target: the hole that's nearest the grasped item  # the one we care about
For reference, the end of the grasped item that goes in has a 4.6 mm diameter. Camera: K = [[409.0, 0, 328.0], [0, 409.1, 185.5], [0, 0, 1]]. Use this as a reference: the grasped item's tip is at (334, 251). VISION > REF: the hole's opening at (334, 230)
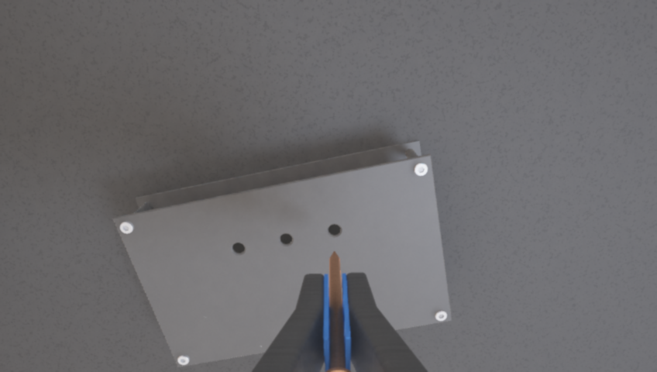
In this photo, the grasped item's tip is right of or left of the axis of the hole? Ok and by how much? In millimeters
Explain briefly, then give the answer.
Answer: Tip at (334, 251), hole at (334, 230)
Gap along the axis ≈ 19.5 mm
Pushed straight in, it lands at (333, 231)
Its miss has a component of 0.7 px left
Scale that way ≈ 2.08 px/mm
Offset = 0.7 / 2.08 = 0.3 mm
Answer: left, 0.3 mm
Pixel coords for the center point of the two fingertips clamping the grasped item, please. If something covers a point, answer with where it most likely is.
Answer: (335, 300)
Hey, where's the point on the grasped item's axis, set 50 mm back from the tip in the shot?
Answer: (336, 330)
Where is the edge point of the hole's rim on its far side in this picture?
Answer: (334, 236)
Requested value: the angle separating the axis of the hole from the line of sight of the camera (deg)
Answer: 27 deg
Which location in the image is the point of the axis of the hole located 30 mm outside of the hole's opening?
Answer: (335, 263)
